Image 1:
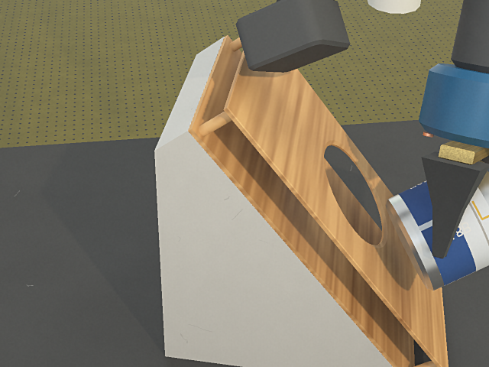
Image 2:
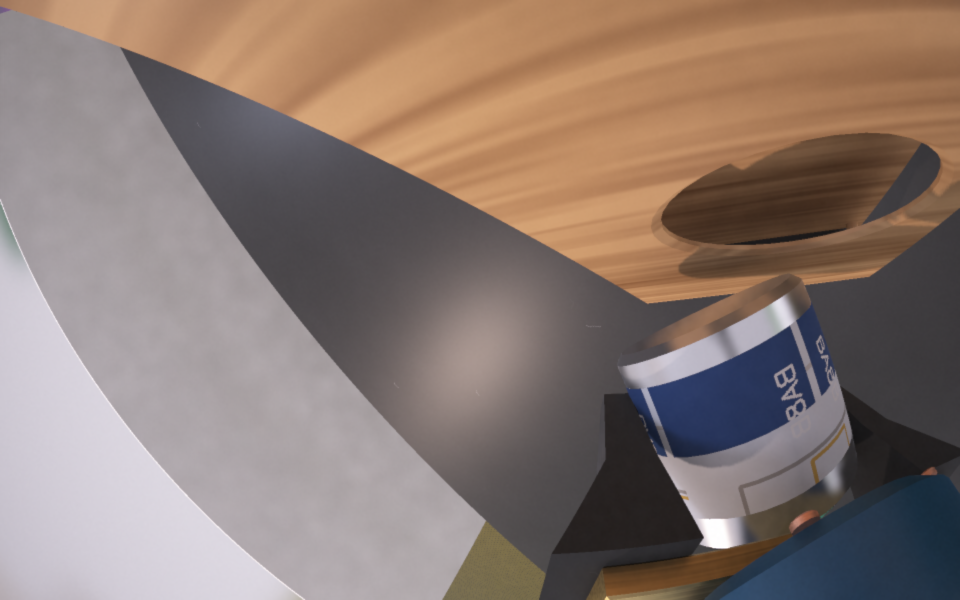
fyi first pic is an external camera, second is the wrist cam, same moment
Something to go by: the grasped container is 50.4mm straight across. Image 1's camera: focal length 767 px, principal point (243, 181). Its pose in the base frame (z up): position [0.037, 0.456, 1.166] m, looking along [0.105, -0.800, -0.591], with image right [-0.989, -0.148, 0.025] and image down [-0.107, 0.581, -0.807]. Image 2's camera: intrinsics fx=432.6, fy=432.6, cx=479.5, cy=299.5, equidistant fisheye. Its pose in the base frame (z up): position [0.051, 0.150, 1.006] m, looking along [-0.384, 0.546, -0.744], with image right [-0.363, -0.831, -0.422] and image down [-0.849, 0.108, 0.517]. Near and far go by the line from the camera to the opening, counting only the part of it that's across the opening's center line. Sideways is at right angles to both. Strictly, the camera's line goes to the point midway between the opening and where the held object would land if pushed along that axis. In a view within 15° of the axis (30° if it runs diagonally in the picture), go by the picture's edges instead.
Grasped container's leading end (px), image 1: (406, 246)
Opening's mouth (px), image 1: (356, 193)
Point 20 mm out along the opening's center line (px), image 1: (390, 176)
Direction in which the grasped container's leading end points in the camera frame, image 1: [-0.90, 0.44, 0.09]
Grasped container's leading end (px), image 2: (706, 314)
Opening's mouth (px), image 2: (806, 213)
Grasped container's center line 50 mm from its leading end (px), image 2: (767, 490)
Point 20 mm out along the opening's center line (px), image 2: (823, 322)
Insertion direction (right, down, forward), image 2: [-0.02, -0.99, 0.17]
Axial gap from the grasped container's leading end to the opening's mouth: 13.5 mm
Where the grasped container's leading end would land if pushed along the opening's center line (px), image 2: (700, 259)
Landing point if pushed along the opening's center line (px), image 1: (382, 256)
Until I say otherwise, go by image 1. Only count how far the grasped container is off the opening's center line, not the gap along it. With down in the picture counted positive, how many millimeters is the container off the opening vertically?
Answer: 34.9 mm
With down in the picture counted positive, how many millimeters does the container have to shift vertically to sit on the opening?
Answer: -34.9 mm
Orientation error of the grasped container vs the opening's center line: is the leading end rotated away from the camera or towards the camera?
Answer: Towards
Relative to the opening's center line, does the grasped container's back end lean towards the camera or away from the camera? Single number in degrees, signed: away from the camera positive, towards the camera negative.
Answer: 22
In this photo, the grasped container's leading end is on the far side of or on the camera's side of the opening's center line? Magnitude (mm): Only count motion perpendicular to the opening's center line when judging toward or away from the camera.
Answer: Camera's side, 5.3 mm
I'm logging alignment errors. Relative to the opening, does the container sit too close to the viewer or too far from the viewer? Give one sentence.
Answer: It sits too close to the viewer.
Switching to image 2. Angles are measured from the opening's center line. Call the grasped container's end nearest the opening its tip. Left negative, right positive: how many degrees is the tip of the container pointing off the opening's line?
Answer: -18°
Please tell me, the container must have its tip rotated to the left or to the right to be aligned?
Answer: To the right.
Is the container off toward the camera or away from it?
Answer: away
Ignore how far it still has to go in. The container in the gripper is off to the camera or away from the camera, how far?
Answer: Away from the camera, 24.6 mm.
